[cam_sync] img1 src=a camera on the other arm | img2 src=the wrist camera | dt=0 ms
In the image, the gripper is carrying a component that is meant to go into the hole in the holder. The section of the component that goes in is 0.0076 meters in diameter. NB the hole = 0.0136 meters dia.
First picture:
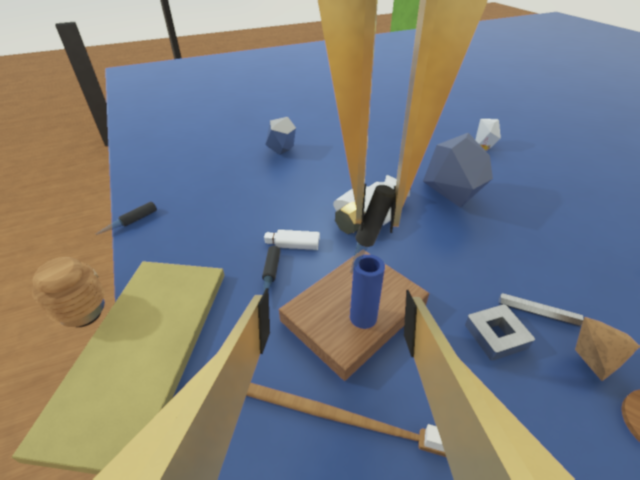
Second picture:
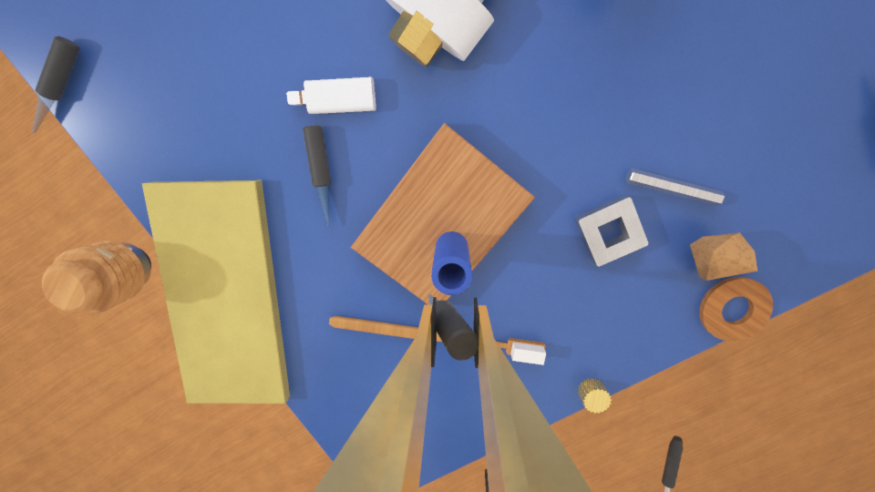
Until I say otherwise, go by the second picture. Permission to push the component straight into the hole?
No. Tilt the component's rear end 14° left and 6° away from the camera, pivoting on its tip. Move the component 10 mm right and 10 mm toward the camera. Then slide it straight in.
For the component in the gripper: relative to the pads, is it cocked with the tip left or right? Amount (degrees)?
left, 15°
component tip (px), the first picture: [351, 272]
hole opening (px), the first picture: [369, 264]
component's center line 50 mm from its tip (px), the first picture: [378, 207]
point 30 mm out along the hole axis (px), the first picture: [373, 228]
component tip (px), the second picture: [429, 295]
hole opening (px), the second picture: [451, 276]
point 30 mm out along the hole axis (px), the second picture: [451, 299]
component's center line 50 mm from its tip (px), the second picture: [455, 333]
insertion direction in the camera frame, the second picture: [0.03, -0.26, 0.97]
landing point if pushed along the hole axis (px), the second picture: [429, 294]
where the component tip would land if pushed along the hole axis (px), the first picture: [351, 274]
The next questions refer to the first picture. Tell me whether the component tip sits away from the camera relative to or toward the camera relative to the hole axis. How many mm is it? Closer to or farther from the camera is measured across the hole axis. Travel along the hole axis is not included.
toward, 10 mm
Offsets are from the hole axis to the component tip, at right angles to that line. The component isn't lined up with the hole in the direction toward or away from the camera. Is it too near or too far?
Too near
